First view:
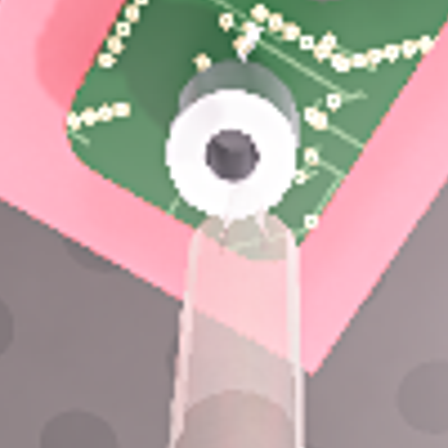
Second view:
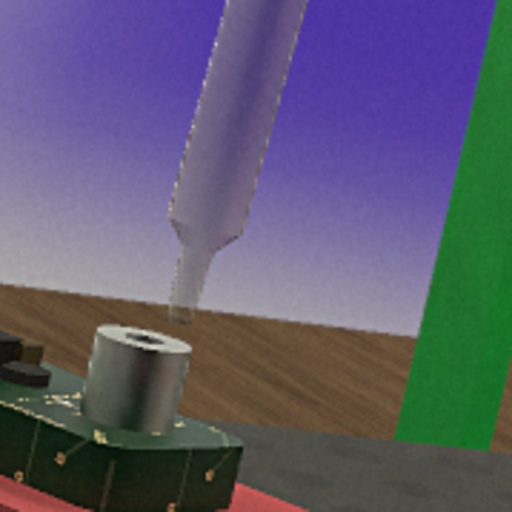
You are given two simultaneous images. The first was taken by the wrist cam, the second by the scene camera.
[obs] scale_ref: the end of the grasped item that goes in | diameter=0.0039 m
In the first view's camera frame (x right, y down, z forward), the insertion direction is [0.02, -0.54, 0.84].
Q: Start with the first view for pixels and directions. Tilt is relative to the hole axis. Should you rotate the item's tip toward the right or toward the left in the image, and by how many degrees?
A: Toward the right, 2°

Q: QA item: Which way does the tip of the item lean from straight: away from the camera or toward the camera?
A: The tip leans 2° toward the camera.

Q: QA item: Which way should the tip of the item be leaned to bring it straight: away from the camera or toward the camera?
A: The tip should be leaned 2° away from the camera.

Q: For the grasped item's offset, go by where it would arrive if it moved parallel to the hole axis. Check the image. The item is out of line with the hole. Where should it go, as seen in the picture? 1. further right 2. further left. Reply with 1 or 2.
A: 2

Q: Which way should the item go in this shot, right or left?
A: It should go left.

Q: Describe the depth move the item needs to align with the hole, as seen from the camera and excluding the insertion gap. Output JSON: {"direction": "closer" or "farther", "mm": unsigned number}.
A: {"direction": "closer", "mm": 3.1}
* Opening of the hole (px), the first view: (232,155)
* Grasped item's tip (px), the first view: (245,201)
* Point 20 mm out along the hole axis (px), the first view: (221,236)
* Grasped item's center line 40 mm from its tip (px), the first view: (237,422)
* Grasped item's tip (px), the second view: (177,321)
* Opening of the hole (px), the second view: (144,339)
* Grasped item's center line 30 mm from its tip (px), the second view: (243,84)
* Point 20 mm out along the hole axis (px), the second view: (180,179)
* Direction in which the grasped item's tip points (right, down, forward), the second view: [-0.27, 0.96, 0.10]
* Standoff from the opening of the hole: 2.9 mm
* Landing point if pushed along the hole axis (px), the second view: (172,343)
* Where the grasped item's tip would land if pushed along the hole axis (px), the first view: (246,191)
